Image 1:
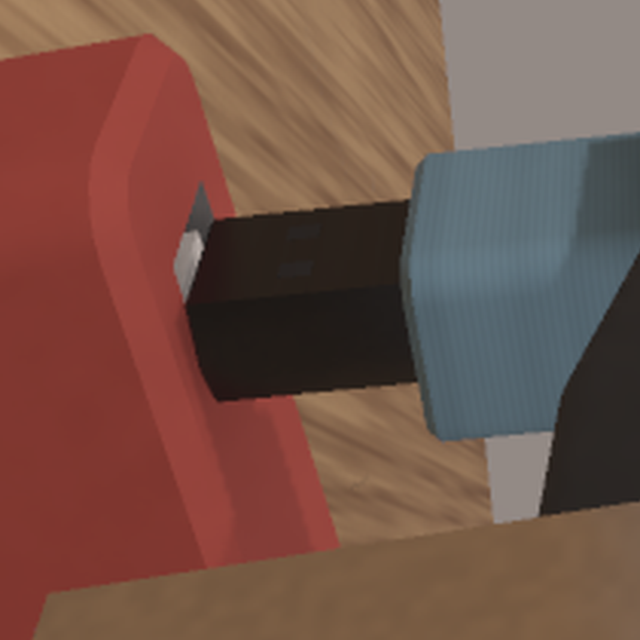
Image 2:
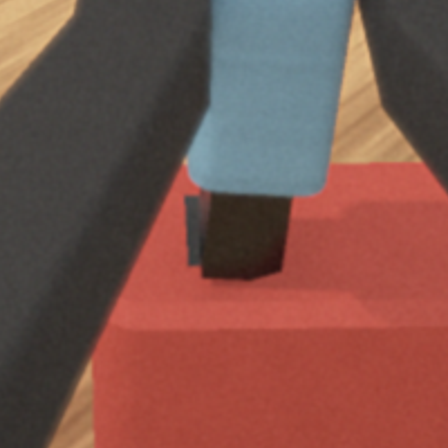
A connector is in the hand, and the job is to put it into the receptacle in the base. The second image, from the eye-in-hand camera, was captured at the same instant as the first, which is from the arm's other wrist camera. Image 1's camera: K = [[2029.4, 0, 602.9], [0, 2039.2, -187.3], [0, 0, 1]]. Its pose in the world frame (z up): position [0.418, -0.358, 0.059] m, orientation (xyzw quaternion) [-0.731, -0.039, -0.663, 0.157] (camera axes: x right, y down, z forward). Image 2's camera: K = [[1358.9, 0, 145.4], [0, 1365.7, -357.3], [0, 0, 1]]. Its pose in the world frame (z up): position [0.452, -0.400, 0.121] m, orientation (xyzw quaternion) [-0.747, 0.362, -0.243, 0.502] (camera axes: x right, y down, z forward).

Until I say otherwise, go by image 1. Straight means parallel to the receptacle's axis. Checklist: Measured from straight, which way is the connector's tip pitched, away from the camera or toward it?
The tip is pitched 2° toward the camera.
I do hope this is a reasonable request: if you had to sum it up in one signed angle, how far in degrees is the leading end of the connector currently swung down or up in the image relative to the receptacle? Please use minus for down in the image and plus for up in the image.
+4°
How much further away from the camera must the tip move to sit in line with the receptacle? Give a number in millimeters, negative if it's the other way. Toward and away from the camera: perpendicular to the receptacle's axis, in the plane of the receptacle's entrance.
+2
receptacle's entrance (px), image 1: [206, 277]
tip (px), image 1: [209, 316]
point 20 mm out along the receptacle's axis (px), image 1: [554, 219]
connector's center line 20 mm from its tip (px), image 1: [568, 280]
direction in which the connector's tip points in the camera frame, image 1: [-0.99, 0.11, 0.05]
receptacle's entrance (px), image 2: [227, 229]
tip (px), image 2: [239, 246]
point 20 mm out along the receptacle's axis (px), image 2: [232, 52]
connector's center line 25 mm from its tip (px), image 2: [268, 20]
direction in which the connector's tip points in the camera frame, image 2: [-0.07, 0.92, 0.38]
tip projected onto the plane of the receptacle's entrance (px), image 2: [238, 250]
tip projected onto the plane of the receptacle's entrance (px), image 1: [202, 317]
